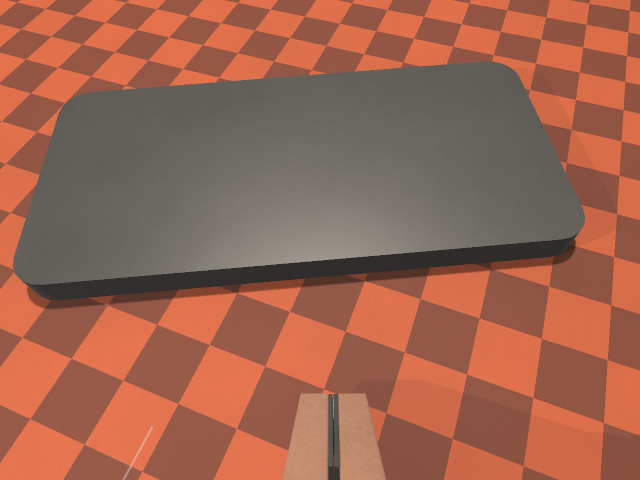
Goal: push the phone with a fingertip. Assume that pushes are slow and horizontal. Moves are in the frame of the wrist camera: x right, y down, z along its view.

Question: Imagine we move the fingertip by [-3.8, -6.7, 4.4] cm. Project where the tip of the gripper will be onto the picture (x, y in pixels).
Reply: [201, 138]

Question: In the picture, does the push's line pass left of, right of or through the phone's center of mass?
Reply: Left of it

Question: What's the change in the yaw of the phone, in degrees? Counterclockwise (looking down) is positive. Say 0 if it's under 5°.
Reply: -34

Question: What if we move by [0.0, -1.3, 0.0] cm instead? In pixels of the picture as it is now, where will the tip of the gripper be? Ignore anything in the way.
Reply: [333, 355]
